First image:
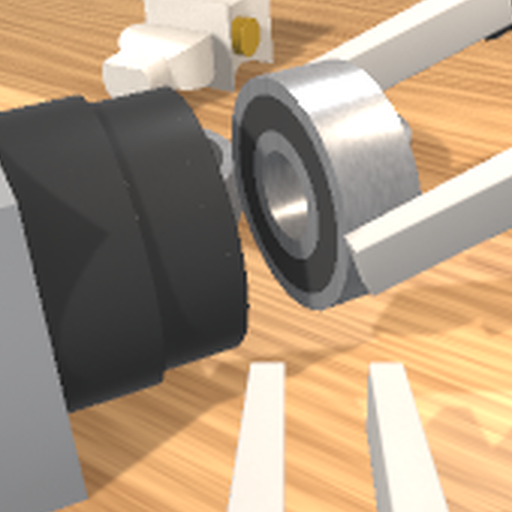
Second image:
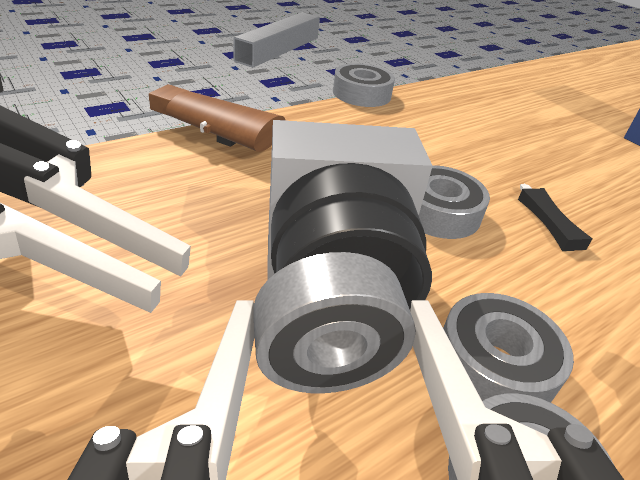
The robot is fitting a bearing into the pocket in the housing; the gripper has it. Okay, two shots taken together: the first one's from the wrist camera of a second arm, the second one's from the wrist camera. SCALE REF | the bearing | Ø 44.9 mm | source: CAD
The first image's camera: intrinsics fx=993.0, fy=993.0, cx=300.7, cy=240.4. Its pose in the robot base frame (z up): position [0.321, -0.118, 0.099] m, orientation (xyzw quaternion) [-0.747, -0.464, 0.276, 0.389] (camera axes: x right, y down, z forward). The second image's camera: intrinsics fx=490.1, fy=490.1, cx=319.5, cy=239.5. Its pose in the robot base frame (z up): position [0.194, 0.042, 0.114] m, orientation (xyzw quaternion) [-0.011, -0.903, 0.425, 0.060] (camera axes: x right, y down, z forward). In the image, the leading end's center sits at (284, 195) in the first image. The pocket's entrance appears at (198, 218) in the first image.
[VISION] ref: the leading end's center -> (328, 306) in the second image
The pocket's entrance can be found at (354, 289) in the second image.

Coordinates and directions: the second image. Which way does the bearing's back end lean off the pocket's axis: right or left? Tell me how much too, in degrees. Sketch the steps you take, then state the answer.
Leading end at (328, 306)
10 mm back along its center line: (333, 333)
If it were straight, that would be at (331, 332)
The difference has a component of 2.6 px right
At about 3.5 px/mm, that's 2.6 / 3.5 = 0.7 mm
Its back end leans asin(0.7 / 10) = 4° that way, so its leading end points left
So: 4° right
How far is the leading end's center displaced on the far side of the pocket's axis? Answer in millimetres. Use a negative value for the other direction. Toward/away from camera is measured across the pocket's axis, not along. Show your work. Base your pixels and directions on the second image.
The second image: leading end at (328, 306), pocket at (354, 289)
The first image: leading end at (284, 195), pocket at (198, 218)
Let g be the gap along the axis, d the offset away from the second image's camera, and s the offset to the right in the second image
s ≈ -9.1 mm
In the second image it looks 3.7 mm out along the axis: 0.72 g + 0.69 d + 0.03 s = 3.7
In the first image it looks 16.5 mm out along the axis: 0.97 g - 0.17 d - 0.17 s = 16.5
Solving: g = 13.9 mm, d = -8.7 mm
So: -8.7
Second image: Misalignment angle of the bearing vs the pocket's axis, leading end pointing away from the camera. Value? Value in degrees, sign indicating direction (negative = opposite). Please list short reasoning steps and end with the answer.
If it were straight, the bearing would be seen about 48° from end-on
It's seen about 51° from end-on
Its back end leans 51 - 48 = 3° away from the camera, so its leading end points toward the camera
So: -3
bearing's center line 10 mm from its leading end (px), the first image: (330, 182)
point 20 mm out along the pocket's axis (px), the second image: (363, 337)
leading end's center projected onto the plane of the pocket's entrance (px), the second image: (324, 274)
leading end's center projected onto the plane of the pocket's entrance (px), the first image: (214, 215)
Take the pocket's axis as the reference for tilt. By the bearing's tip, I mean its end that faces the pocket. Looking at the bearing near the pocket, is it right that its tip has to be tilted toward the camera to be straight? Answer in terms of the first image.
No
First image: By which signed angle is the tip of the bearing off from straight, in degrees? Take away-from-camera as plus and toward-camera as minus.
-5°
